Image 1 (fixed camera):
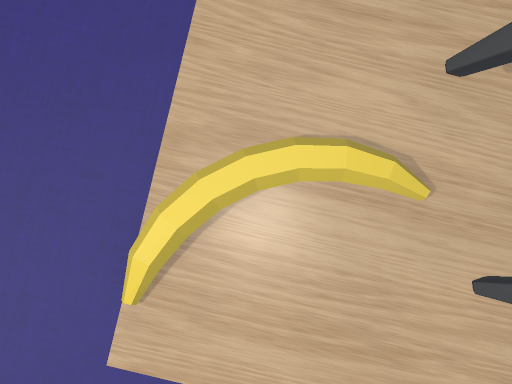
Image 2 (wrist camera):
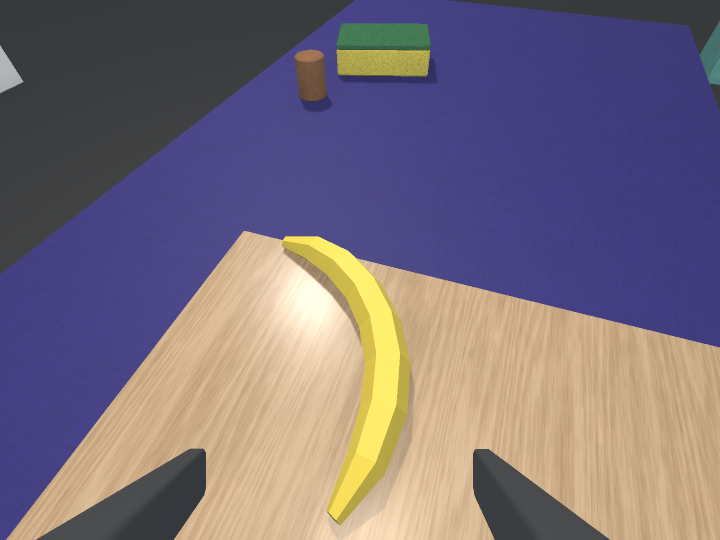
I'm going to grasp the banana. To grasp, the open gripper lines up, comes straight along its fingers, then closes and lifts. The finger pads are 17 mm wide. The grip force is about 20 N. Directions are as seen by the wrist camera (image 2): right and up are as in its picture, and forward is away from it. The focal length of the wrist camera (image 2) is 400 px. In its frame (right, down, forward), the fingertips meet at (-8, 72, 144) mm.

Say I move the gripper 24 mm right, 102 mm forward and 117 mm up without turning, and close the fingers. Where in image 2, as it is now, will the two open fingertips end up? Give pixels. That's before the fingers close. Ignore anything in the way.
(309, 197) and (465, 196)

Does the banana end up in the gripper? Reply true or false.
false

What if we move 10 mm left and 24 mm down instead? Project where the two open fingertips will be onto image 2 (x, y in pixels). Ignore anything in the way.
(179, 536) and (446, 537)

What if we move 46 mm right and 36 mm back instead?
(325, 536) and (682, 538)
